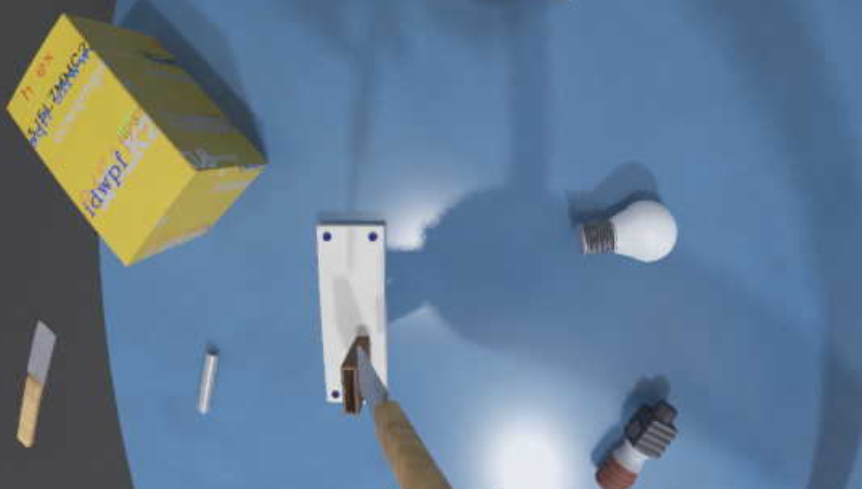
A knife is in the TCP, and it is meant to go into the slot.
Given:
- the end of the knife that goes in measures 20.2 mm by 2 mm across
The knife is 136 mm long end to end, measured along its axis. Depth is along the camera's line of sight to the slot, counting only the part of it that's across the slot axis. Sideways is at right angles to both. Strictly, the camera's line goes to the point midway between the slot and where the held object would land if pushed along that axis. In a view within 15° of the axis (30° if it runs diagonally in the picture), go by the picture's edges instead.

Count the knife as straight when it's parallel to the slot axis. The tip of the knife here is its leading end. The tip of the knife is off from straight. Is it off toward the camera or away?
away

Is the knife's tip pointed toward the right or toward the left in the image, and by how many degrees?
Toward the left, 17.6°

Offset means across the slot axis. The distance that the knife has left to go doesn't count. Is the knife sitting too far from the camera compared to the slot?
No

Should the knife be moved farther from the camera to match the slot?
Yes

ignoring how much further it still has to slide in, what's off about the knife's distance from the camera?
it's too close
